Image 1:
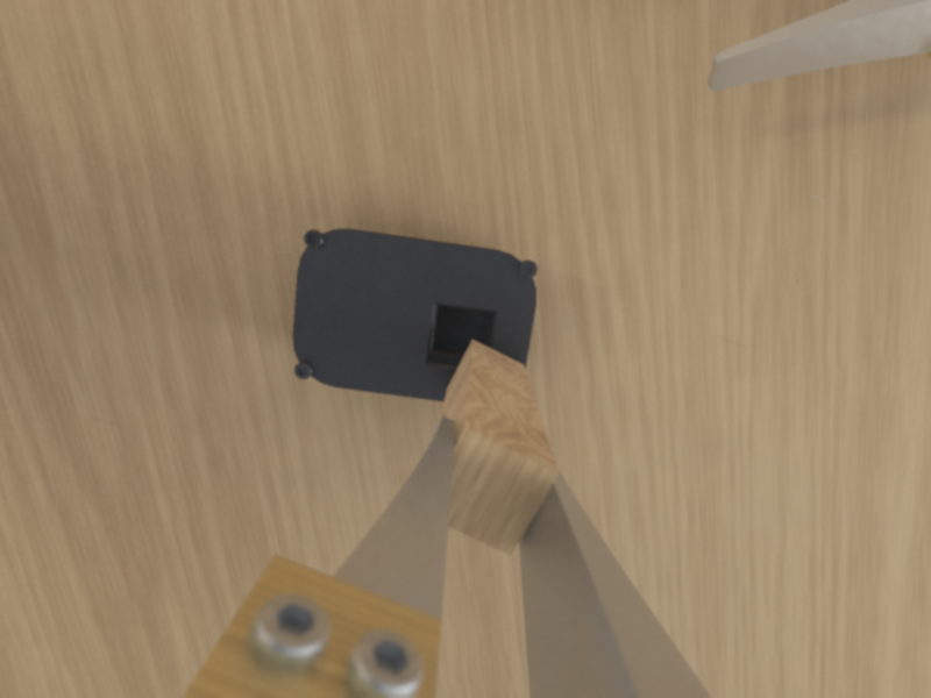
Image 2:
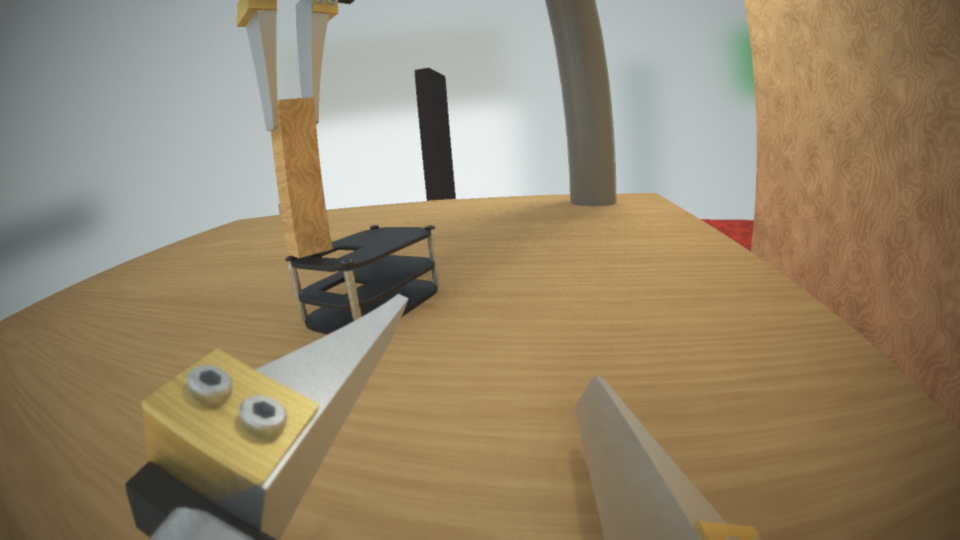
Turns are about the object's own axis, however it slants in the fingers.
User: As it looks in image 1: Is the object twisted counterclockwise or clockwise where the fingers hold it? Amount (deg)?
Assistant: clockwise, 3 degrees
